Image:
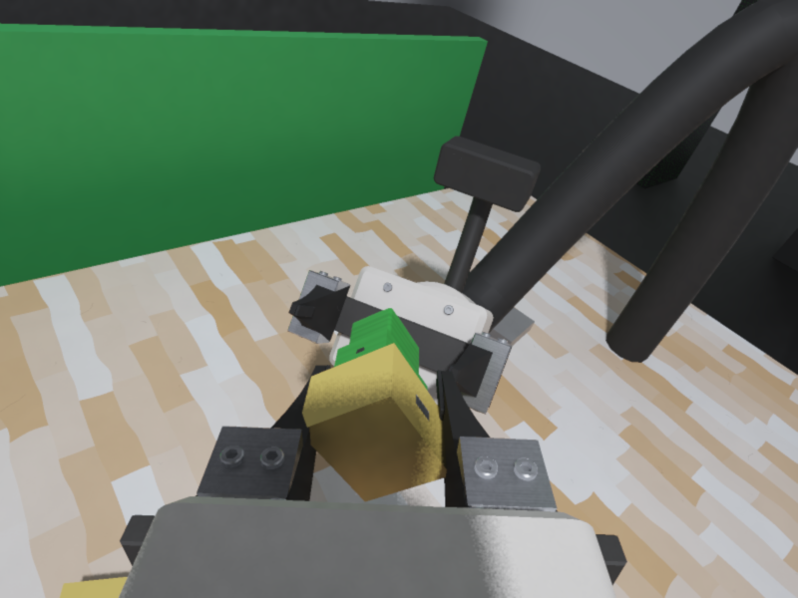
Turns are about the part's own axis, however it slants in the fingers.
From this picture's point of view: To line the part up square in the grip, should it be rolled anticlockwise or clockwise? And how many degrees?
32° clockwise

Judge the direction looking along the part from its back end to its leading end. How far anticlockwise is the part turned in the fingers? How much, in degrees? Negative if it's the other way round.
+32

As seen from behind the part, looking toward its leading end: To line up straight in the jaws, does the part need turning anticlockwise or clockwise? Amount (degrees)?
32° clockwise

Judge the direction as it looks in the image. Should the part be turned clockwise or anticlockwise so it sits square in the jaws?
clockwise
